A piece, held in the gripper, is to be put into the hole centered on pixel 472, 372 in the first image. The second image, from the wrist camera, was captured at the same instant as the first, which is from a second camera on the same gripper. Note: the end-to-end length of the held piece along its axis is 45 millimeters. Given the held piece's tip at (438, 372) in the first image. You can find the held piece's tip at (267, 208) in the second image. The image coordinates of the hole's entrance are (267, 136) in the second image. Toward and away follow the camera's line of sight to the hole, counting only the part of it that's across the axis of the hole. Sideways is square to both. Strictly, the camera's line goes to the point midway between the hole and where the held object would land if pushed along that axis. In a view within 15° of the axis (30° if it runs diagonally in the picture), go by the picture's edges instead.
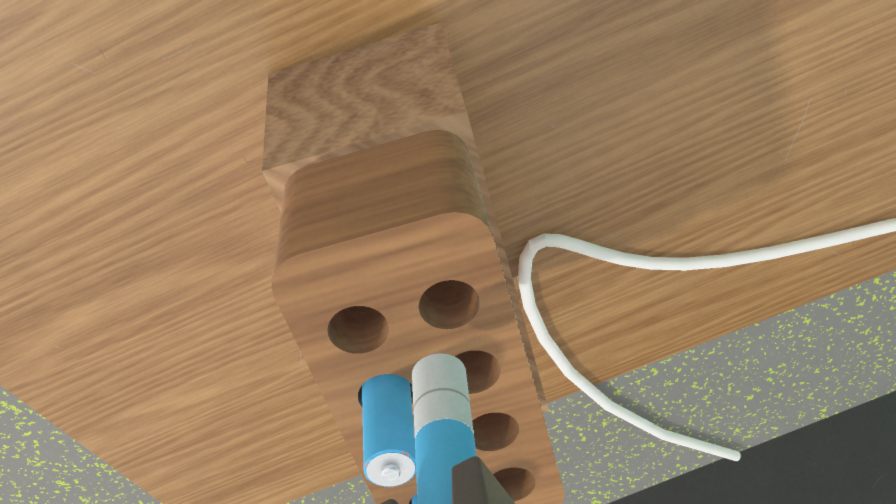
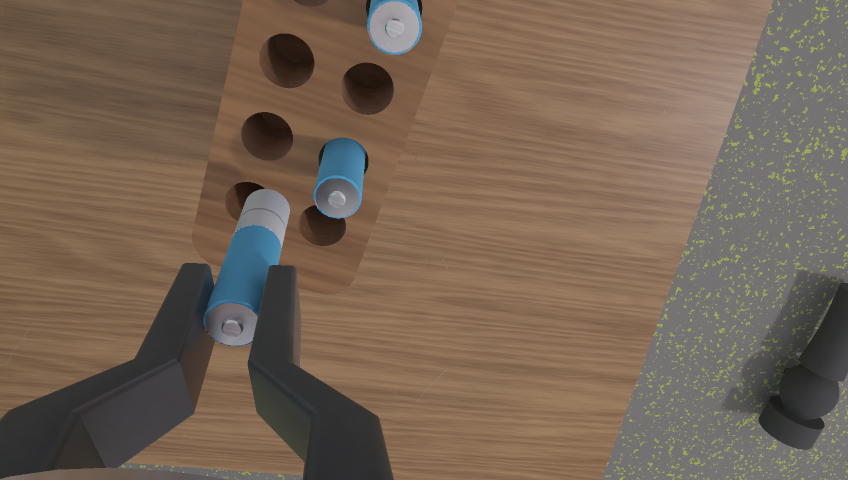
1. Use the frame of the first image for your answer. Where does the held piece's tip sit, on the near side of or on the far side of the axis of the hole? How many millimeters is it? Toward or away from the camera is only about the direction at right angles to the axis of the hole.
11.8 mm to the near side
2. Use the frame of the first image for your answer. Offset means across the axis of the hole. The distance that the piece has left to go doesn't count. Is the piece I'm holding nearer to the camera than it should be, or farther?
It's nearer than it should be.
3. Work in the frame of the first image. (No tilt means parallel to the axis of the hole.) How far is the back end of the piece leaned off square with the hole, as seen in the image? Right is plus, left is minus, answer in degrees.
-2°
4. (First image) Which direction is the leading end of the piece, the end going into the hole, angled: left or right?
right
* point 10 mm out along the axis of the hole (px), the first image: (478, 405)
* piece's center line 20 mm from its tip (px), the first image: (445, 451)
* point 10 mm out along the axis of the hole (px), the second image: (259, 152)
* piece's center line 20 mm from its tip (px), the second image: (254, 252)
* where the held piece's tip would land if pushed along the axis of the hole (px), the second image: (275, 187)
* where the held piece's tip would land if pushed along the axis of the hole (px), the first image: (433, 335)
